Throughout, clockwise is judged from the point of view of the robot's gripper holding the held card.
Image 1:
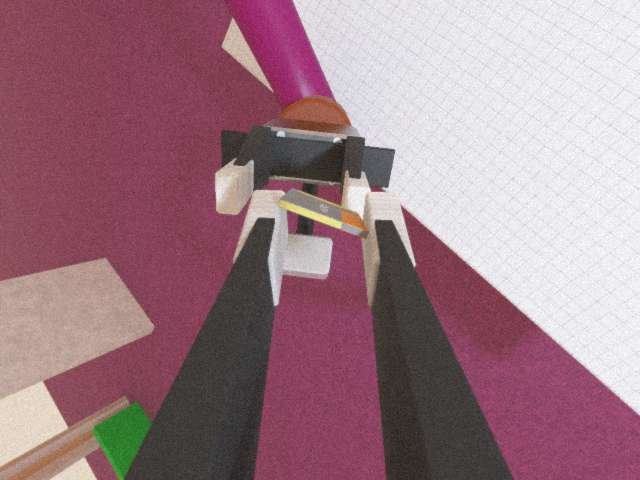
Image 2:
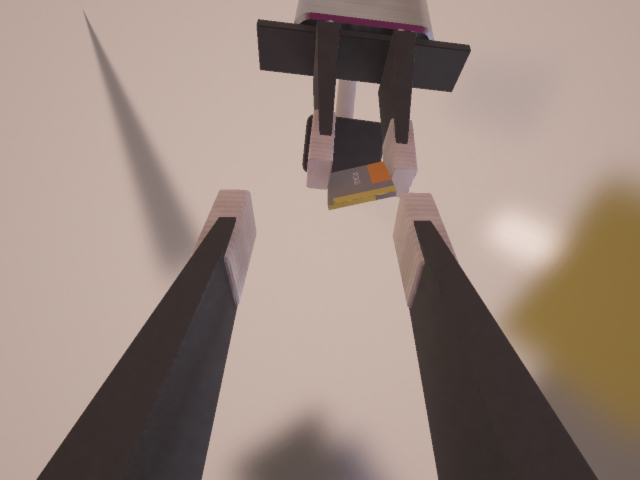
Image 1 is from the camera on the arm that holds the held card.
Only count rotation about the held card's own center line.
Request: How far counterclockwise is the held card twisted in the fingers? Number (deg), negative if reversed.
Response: -19.5
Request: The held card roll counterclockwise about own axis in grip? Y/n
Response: no
